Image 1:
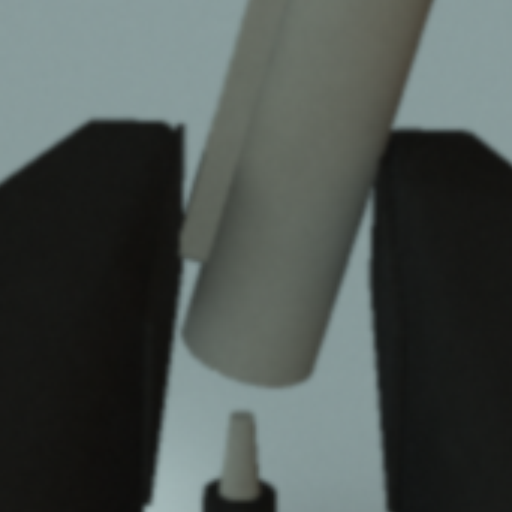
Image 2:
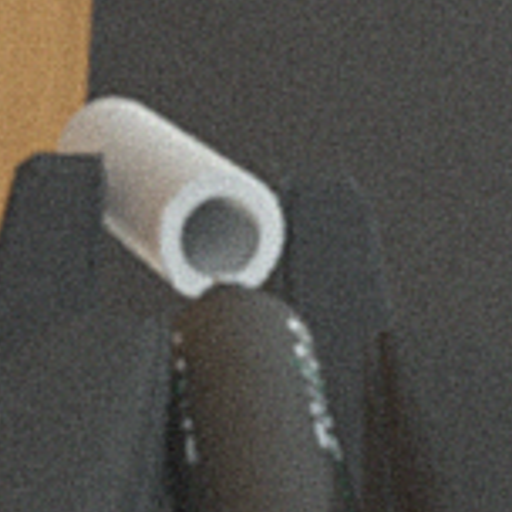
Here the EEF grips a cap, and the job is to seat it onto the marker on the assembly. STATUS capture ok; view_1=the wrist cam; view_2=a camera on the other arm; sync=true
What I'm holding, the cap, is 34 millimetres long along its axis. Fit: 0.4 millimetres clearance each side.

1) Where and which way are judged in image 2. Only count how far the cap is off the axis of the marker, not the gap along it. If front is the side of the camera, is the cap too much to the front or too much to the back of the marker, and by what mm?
Too much to the front, 3 mm.
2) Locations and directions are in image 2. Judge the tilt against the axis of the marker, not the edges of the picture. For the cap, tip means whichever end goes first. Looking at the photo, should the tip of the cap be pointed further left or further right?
It should be pointed further left.
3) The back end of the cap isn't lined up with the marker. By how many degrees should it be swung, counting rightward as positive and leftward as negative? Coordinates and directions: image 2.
+15°
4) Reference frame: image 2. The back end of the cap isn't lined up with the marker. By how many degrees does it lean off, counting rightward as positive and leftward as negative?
-15°
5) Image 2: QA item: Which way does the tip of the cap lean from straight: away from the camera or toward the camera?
The tip leans 2° toward the camera.
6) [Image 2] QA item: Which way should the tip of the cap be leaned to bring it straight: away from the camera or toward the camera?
The tip should be leaned 2° away from the camera.
